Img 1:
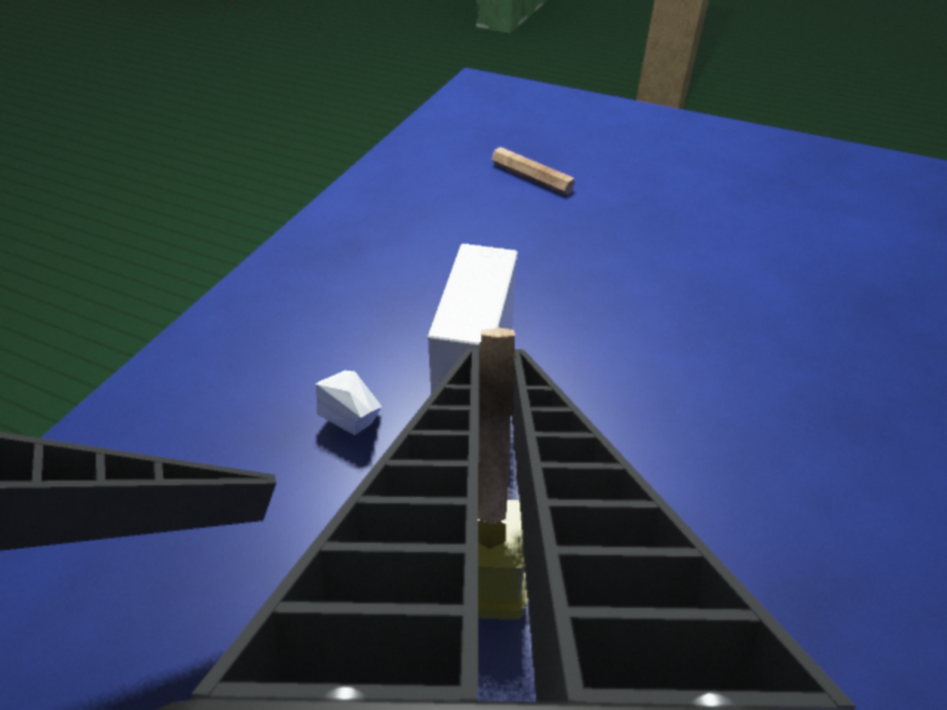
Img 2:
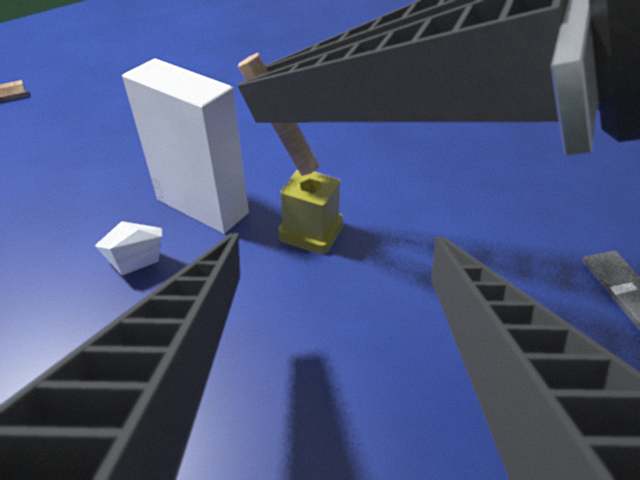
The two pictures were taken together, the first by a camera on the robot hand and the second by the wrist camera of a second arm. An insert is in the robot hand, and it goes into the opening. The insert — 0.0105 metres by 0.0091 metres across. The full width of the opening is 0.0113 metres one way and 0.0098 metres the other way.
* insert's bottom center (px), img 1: x=490, y=515
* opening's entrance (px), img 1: x=490, y=531
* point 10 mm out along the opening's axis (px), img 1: x=490, y=513
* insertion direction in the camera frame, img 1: [-0.01, 0.71, 0.71]
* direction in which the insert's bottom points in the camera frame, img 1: [-0.03, 0.97, 0.25]
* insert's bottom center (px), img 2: x=310, y=169
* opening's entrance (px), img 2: x=310, y=185
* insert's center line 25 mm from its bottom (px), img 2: x=282, y=121
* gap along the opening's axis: 9.2 mm
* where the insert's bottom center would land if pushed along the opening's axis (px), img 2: x=310, y=186
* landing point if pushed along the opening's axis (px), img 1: x=489, y=532
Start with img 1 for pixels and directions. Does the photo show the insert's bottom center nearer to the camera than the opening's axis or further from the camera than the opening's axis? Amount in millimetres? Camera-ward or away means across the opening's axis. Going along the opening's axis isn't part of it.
0.1 mm nearer
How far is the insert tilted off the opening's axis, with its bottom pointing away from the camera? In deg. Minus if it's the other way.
-31
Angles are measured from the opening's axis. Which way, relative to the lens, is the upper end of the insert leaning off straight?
Away from the lens
